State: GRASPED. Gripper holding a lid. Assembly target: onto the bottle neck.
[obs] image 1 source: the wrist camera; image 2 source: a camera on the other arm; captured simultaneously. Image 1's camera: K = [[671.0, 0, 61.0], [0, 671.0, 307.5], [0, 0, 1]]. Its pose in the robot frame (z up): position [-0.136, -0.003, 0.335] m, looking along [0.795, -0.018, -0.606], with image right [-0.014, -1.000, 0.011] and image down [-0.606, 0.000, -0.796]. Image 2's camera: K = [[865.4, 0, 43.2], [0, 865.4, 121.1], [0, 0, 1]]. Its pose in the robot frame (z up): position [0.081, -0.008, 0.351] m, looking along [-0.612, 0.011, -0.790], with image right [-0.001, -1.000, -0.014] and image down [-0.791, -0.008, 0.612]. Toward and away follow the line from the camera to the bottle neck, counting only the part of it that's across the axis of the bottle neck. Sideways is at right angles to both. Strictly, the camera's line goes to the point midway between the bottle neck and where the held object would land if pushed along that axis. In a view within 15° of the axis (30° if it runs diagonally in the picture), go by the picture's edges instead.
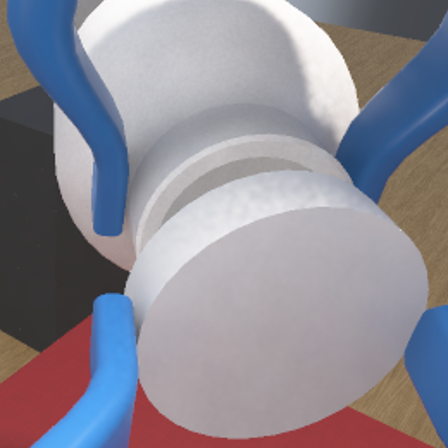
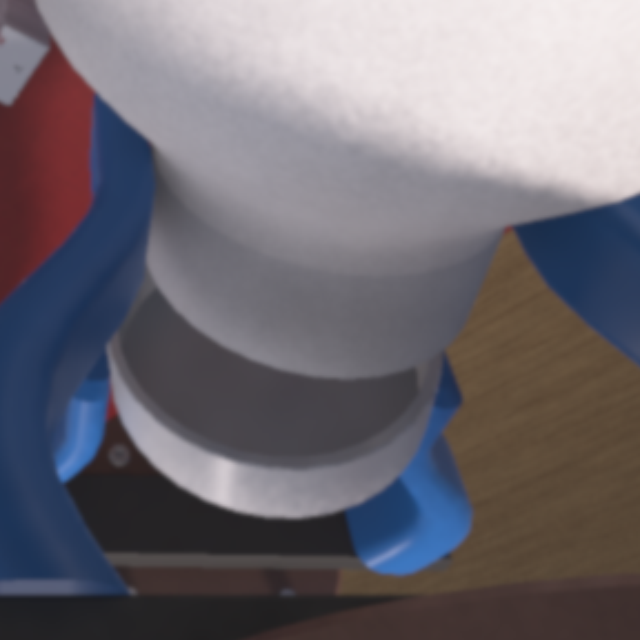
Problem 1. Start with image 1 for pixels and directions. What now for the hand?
Swing the lid's back end 4 degrees to the left and 5 degrees nearer to the camera, pivoting on its leading end. Move the lid 3 mm to the right. Then slide it straight on.
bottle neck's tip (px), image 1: (247, 243)
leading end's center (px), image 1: (255, 294)
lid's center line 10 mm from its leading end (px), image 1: (274, 326)
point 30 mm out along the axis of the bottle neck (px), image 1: (288, 327)
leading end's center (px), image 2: (267, 318)
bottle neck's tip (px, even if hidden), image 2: (301, 252)
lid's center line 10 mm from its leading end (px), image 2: (264, 356)
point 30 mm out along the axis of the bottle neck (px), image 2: (270, 379)
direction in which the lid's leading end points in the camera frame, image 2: [-0.11, -0.78, -0.61]
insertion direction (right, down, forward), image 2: [0.00, -0.81, -0.58]
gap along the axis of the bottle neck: 17 mm
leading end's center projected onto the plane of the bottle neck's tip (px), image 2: (283, 243)
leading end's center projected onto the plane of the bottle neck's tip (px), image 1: (235, 250)
